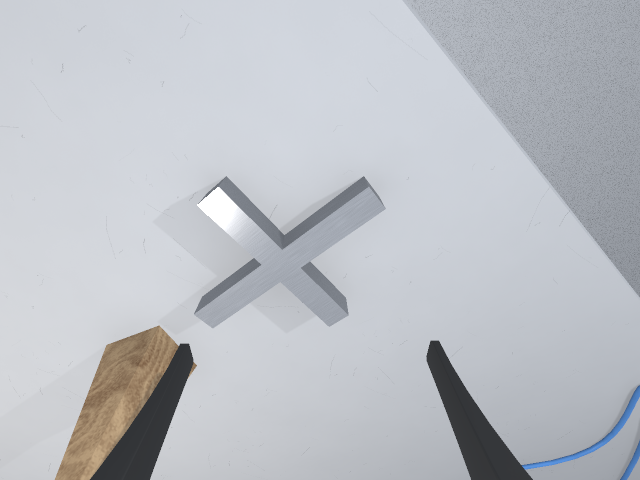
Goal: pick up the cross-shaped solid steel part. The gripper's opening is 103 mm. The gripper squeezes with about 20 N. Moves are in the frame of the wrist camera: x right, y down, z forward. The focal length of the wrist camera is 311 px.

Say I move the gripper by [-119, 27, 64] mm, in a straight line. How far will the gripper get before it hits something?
All the way

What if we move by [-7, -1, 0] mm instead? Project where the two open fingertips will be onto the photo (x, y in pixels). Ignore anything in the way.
[176, 350] and [413, 347]

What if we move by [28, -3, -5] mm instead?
[254, 349] and [499, 346]

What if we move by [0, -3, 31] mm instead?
[215, 324] and [407, 322]

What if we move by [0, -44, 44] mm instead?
[223, 247] and [401, 247]

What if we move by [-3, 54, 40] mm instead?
[215, 422] and [397, 418]

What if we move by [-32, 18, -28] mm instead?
[63, 435] and [365, 429]

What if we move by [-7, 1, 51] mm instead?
[215, 322] and [387, 320]
